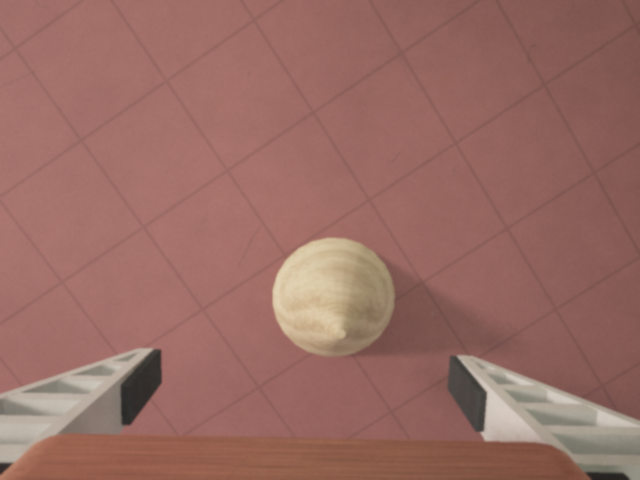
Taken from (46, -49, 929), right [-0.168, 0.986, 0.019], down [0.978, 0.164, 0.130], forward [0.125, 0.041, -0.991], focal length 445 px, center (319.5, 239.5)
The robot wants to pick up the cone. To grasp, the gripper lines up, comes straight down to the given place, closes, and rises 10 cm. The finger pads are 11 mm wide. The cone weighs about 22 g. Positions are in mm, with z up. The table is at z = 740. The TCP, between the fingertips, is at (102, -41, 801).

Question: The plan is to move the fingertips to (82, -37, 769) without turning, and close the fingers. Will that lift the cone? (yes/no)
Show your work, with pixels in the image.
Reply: Open fingertips: (207, 279) and (441, 285)
Their height above the table: 29 mm
Way in: clear.
The fingers overlap it by 5 mm from their tips.
They only catch its edge, so the first finger pushes it aside.
Answer: no

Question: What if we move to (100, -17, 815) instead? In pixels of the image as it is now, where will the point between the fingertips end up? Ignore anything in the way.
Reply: (394, 398)

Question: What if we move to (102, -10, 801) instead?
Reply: (406, 384)

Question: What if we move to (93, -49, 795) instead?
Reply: (284, 328)

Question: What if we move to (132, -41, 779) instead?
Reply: (293, 421)

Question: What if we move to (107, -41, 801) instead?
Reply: (303, 384)

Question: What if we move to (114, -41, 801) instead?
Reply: (298, 407)

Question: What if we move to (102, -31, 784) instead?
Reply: (335, 352)

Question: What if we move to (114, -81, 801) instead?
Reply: (169, 387)
